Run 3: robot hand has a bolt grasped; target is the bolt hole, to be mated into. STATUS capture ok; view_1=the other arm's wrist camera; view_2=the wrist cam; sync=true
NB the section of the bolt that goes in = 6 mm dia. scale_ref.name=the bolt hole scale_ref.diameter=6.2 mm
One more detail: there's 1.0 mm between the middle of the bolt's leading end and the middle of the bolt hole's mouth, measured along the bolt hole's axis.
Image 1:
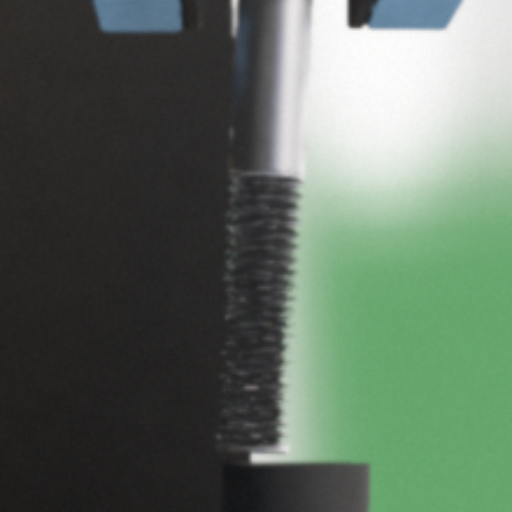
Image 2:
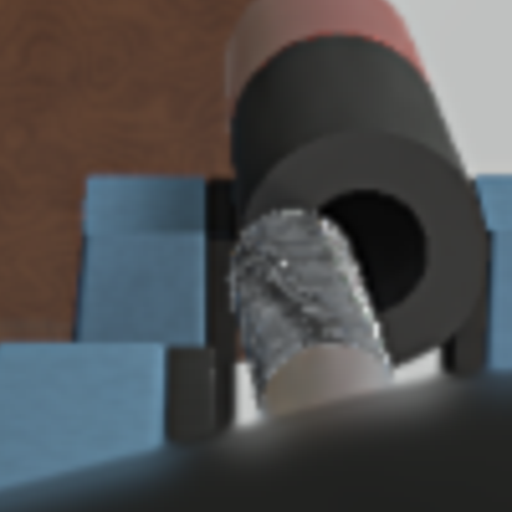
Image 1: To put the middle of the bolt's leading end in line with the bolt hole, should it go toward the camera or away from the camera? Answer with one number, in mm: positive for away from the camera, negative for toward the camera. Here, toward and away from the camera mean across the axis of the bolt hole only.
0.6

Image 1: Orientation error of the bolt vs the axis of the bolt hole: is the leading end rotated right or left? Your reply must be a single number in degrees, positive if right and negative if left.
-3

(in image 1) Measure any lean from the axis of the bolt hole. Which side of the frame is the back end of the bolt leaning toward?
Right

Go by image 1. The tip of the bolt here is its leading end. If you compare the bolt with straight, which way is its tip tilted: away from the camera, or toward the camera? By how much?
Away from the camera, 2 degrees

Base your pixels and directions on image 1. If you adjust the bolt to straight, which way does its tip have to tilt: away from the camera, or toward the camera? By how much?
Toward the camera, 2 degrees
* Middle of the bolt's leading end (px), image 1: [252, 451]
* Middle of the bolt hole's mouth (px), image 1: [296, 463]
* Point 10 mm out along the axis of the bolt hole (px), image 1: [297, 336]
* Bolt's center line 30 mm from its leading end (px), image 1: [272, 53]
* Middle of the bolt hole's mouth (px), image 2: [363, 252]
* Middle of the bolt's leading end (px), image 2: [289, 267]
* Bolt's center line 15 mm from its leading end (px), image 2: [317, 365]
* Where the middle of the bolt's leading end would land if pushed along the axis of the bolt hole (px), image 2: [289, 262]
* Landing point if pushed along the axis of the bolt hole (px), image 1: [252, 463]
